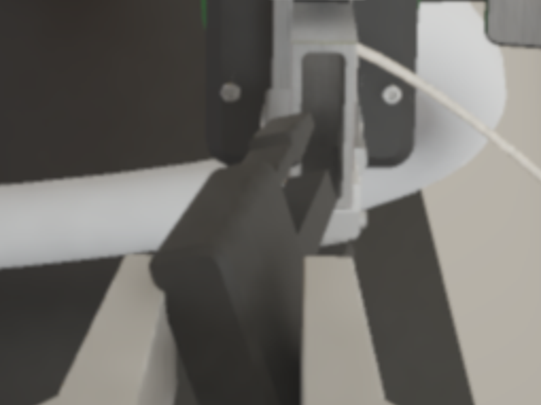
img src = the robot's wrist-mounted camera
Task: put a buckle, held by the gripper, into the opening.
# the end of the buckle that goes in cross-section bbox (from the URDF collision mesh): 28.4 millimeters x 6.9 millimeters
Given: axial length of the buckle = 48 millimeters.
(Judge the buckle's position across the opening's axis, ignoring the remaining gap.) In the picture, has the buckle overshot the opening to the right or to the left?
It has overshot to the left.

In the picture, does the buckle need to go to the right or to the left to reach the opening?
It needs to go to the right.

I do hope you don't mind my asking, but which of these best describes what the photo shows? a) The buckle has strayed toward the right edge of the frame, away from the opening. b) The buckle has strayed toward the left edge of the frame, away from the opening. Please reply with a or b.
b

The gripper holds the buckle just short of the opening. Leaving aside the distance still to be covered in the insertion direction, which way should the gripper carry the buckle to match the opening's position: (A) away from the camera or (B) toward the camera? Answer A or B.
A

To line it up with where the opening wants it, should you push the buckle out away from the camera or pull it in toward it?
Push out

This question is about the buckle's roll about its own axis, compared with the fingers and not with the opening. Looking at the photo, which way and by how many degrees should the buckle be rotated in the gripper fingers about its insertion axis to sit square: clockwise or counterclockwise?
clockwise, 18°

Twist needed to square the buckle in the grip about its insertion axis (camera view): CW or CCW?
CW

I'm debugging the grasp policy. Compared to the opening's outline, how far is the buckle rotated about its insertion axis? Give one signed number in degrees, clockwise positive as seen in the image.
-18°

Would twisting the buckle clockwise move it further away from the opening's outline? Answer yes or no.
No

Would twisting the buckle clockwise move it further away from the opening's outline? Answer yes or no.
No

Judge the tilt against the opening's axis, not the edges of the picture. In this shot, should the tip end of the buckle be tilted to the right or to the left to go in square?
It should be tilted to the left.
